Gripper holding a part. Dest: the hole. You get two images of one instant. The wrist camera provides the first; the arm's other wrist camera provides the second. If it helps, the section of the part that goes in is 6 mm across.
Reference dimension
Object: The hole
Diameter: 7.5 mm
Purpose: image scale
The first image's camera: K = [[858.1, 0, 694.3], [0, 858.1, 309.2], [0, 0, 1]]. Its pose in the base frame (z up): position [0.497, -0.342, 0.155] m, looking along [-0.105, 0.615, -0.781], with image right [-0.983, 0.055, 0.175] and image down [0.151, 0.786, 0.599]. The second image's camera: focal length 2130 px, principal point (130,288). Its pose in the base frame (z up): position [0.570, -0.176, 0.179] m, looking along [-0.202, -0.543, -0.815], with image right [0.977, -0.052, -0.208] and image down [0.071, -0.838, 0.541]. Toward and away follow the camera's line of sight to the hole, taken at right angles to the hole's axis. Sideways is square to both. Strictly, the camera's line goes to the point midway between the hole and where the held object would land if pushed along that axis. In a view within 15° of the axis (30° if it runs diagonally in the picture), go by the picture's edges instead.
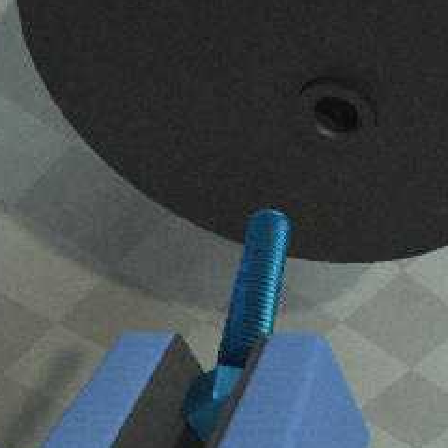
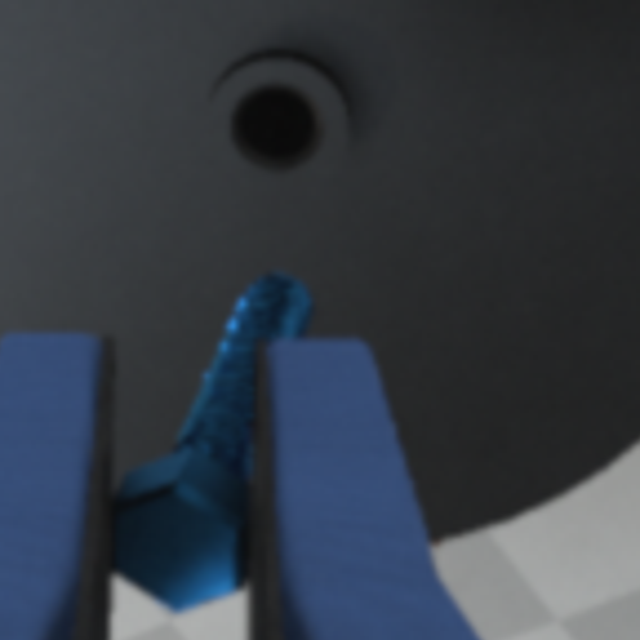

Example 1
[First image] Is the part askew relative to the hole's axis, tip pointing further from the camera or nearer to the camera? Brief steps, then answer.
If it were straight, the part would be seen about 43° from end-on
It's seen about 40° from end-on
Its tail end leans 43 - 40 = 3° nearer to the camera, so its tip points further from the camera
Answer: further
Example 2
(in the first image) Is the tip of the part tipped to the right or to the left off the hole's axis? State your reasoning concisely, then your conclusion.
Tip at (271,223)
30 mm back along its center line: (241,366)
If it were straight, that would be at (214,370)
The difference has a component of 24.3 px to the right
At about 8.53 px/mm, that's 24.3 / 8.53 = 2.8 mm
Its tail end leans asin(2.8 / 30) = 5° that way, so its tip points to the left
Answer: left
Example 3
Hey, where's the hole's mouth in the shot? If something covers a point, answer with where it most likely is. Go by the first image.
(335,118)
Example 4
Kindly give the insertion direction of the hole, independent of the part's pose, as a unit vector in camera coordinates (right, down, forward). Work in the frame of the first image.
[-0.10, -0.71, 0.70]
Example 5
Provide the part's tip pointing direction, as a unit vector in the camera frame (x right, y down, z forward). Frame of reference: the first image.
[-0.21, -0.70, 0.69]
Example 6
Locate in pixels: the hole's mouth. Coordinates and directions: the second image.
(277,127)
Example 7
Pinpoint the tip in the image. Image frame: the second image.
(279,303)
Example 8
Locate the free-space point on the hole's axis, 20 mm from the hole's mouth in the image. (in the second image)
(262,207)
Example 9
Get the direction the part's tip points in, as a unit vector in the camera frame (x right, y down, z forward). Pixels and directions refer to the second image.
[0.24, -0.42, 0.88]
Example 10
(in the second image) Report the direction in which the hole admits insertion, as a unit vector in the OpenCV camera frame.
[0.13, -0.43, 0.90]
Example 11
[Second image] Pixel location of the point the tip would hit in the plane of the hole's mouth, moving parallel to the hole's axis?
(301,155)
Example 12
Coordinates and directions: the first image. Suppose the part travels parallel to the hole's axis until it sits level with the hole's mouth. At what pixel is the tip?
(316,105)
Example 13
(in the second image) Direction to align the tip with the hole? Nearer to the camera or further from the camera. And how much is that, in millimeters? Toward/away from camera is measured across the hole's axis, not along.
nearer, 2.5 mm
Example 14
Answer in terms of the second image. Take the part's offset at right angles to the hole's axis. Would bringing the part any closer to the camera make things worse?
No
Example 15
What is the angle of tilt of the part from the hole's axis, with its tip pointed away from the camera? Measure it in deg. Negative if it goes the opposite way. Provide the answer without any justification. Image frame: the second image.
-1
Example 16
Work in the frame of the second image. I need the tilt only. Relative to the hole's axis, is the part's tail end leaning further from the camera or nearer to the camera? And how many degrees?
further, 1°
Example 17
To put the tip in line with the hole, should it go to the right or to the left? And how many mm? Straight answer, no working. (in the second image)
left, 2.8 mm
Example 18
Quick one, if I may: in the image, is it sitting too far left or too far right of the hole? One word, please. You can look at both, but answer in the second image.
right
